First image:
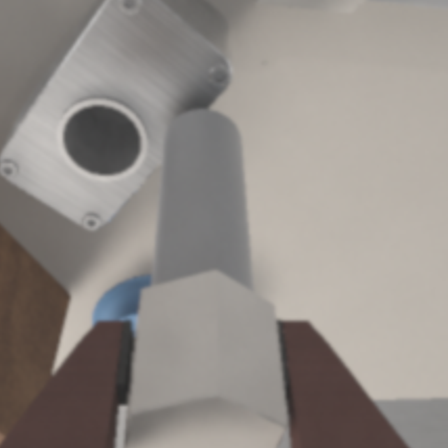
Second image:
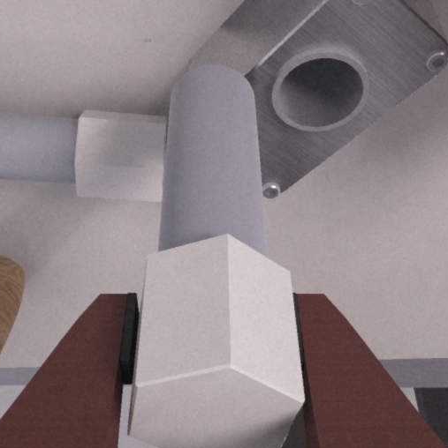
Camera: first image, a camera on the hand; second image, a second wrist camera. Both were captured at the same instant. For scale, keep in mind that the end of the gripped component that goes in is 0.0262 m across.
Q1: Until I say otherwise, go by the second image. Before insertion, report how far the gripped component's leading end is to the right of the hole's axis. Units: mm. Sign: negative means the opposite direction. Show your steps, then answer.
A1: Tip at x=212, y=98, hole at x=320, y=94
Gap along the axis ≈ 1.2 mm
Pushed straight in, it lands at x=212, y=96
Its miss has a component of 107.5 px to the left
Scale that way ≈ 3.21 px/mm
Offset = 107.5 / 3.21 = 33.5 mm
So: -33.5

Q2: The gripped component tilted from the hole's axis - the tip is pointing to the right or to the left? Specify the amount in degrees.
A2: Left, 1°

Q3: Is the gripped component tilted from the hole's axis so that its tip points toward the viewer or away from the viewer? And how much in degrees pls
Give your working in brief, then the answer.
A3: Tip at x=212, y=98
50 mm back along its center line: x=212, y=204
If it were straight, that would be at x=212, y=216
The difference has a component of 12.2 px toward the viewer
At about 2.63 px/mm, that's 12.2 / 2.63 = 4.6 mm
Its tail end leans asin(4.6 / 50) = 5° that way, so its tip points away from the viewer
So: Away, 5°
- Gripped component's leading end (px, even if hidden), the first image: x=202, y=141
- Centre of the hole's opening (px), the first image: x=102, y=141
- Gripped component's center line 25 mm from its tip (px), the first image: x=202, y=186
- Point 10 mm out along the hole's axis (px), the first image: x=98, y=156
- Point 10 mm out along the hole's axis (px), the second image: x=323, y=114
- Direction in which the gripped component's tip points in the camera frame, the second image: [0.00, -0.70, 0.72]
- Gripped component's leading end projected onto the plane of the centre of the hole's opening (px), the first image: x=202, y=139

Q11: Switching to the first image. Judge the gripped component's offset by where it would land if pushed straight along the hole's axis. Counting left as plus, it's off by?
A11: -33.0 mm

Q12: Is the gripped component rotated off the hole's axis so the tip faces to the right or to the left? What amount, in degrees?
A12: Left, 1°

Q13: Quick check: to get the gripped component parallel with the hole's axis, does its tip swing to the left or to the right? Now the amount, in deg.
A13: Right, 1°
